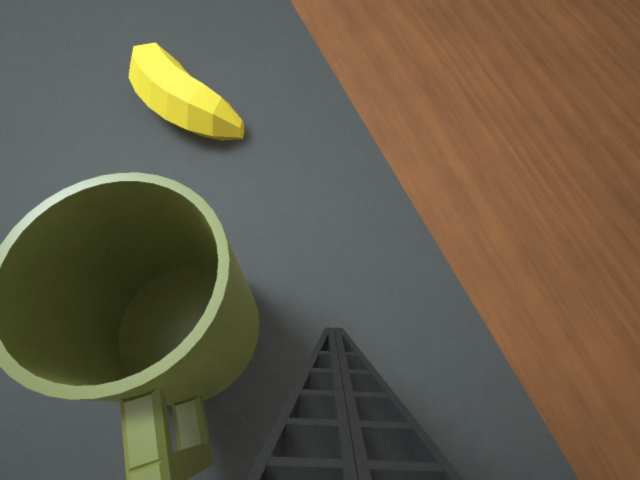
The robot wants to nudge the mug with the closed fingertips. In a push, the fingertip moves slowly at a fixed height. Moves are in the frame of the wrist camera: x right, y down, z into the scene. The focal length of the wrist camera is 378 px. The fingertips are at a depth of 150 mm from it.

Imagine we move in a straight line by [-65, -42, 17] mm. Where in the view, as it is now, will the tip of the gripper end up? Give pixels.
[185, 230]

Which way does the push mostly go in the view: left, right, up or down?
left

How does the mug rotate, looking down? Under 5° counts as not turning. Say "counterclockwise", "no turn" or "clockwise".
counterclockwise

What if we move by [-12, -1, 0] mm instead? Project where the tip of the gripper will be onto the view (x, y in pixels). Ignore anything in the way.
[302, 333]
